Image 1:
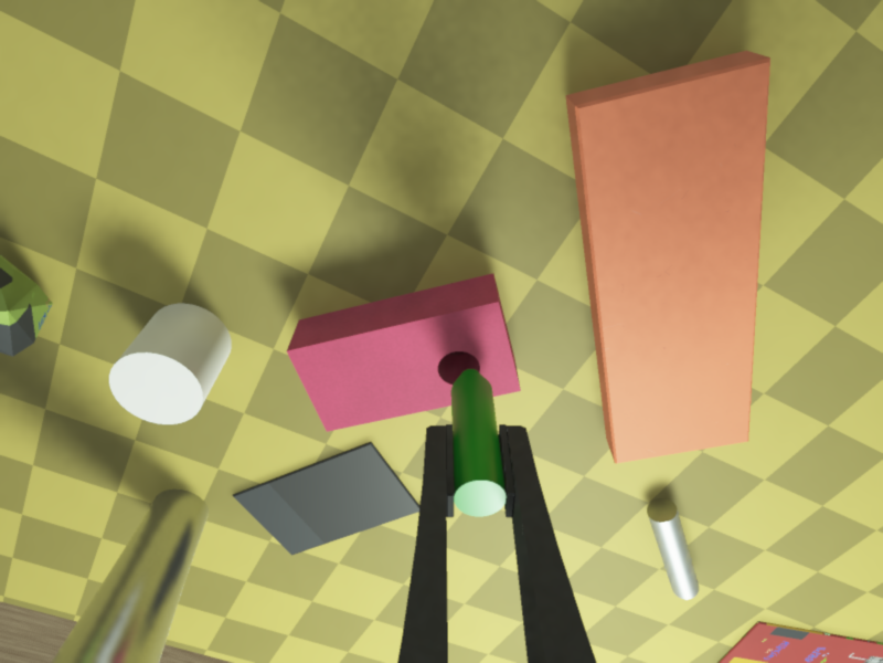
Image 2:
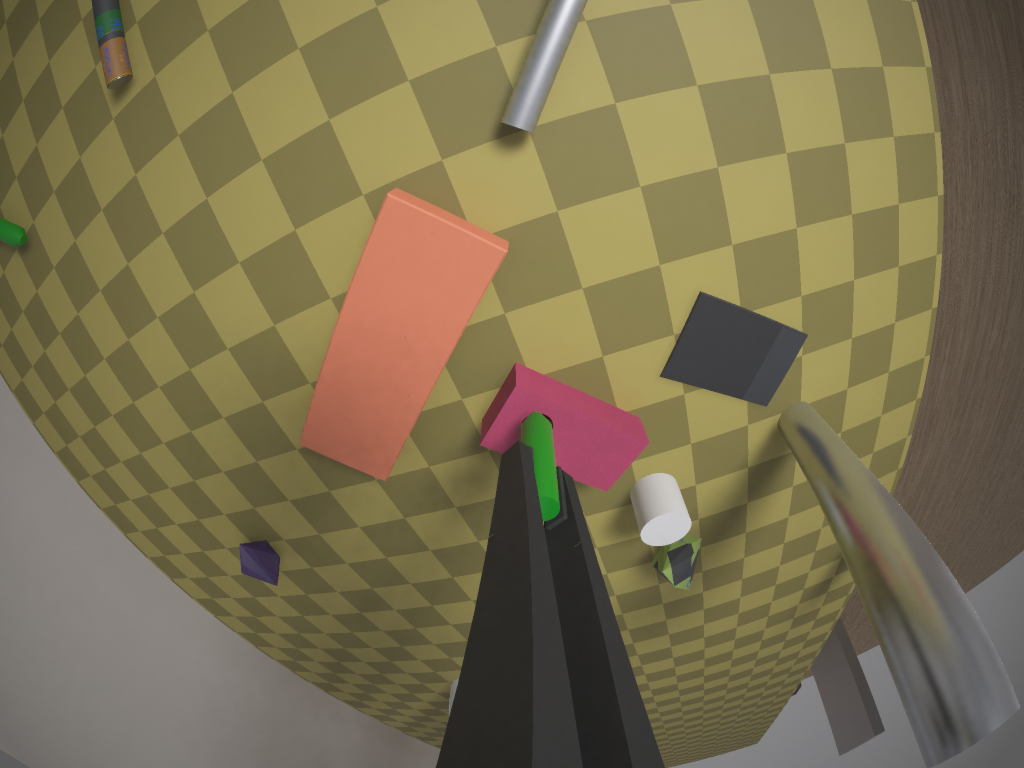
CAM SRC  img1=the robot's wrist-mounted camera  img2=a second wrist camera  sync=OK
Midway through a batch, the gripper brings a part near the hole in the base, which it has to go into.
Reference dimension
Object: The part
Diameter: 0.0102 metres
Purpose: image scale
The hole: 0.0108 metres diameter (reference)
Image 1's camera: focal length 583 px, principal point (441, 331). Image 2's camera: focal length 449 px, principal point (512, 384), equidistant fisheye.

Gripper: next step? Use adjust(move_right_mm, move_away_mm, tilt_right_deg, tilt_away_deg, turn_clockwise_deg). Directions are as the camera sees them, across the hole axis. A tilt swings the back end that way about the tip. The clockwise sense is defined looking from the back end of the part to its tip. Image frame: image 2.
adjust(0.3, 3.8, 0, 0, 0)
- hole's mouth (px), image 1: (458, 368)
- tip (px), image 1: (470, 376)
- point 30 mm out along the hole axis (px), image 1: (462, 453)
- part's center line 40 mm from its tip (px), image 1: (479, 498)
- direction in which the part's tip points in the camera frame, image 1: [0.00, -0.53, 0.85]
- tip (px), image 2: (535, 417)
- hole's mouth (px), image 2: (537, 426)
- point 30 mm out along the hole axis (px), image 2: (541, 490)
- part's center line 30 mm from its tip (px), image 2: (539, 482)
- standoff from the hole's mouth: 0.0002 m
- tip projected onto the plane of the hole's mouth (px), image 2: (535, 417)
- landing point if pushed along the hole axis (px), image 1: (470, 376)
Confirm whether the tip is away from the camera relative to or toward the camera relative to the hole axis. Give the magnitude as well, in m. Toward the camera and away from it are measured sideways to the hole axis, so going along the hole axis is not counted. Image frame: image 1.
away, 0.0025 m
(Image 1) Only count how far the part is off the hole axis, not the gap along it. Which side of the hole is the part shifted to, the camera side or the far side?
The far side, 2.5 mm.
